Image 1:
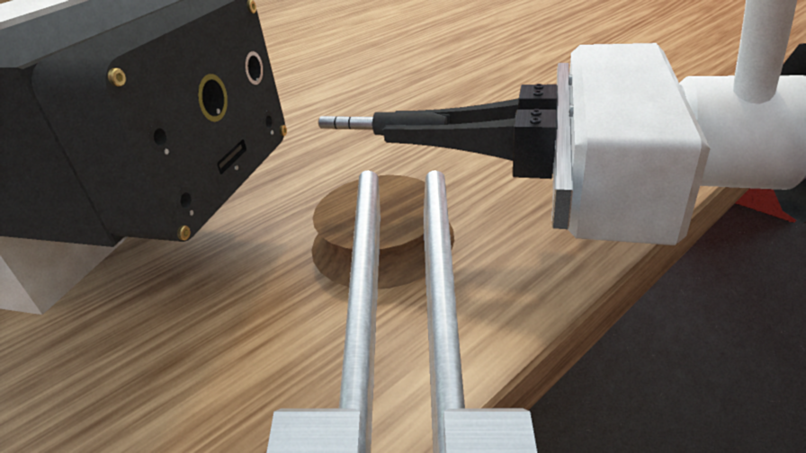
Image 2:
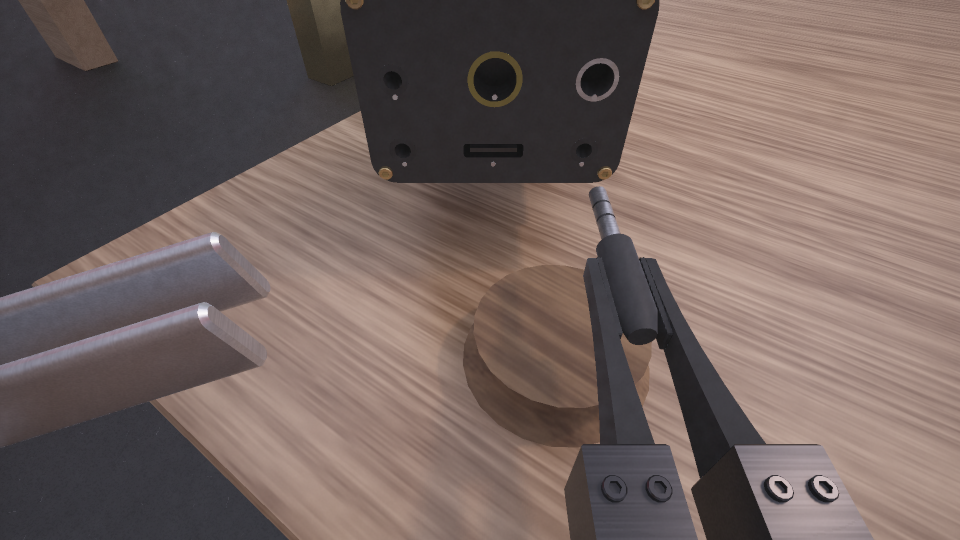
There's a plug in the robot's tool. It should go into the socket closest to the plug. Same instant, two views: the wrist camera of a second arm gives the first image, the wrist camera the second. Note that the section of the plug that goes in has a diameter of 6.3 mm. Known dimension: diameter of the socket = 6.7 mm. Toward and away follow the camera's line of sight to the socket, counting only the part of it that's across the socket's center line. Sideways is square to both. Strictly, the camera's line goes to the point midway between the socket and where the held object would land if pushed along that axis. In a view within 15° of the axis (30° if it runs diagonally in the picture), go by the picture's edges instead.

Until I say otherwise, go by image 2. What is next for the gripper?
It's lined up and straight, so slide it straight in.
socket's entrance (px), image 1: (268, 121)
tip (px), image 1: (319, 122)
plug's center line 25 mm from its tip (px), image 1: (366, 123)
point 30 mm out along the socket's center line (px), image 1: (321, 122)
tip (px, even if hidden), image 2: (597, 192)
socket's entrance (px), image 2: (584, 150)
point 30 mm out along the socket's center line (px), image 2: (597, 193)
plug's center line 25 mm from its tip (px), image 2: (611, 236)
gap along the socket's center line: 28.9 mm
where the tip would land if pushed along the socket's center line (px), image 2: (584, 150)
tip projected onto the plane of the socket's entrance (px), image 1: (268, 121)
